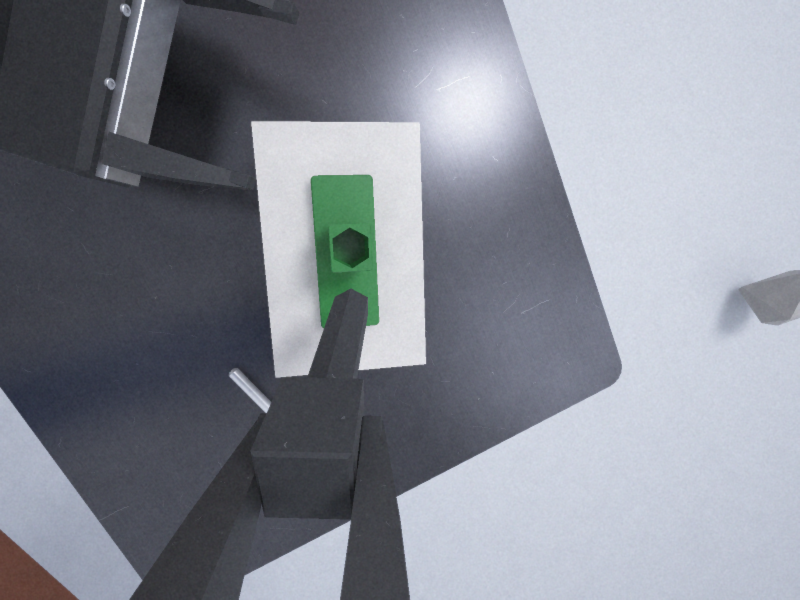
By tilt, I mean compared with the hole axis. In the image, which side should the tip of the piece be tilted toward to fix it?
Left
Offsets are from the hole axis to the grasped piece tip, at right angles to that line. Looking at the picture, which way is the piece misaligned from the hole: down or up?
Down
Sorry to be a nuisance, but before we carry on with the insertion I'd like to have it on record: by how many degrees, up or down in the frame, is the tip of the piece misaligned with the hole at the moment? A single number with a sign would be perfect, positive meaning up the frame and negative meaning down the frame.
+17.9°
